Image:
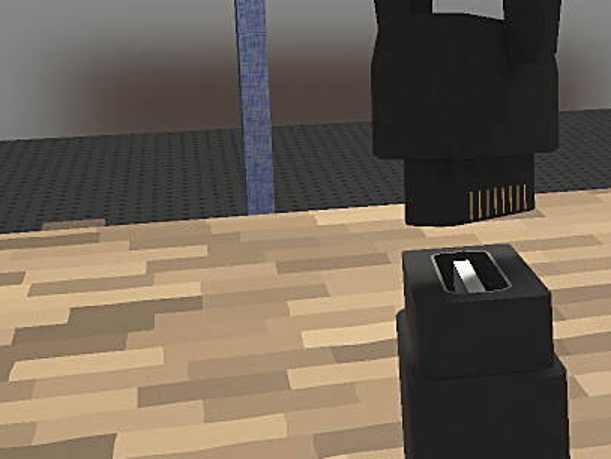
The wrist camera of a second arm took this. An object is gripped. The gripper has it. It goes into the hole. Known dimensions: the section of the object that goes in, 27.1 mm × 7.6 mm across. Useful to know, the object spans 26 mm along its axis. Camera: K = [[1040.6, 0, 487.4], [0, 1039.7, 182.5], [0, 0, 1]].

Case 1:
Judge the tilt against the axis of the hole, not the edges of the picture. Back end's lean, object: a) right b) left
a

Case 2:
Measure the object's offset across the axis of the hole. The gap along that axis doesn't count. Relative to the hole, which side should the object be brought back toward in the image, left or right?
Left

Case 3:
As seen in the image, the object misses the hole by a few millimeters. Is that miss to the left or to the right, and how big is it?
To the right, 1 mm

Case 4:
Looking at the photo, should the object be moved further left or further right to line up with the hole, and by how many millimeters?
Further left, 1 mm

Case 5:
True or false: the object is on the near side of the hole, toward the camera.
True

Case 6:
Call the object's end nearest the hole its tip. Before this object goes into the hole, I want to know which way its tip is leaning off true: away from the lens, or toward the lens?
Toward the lens
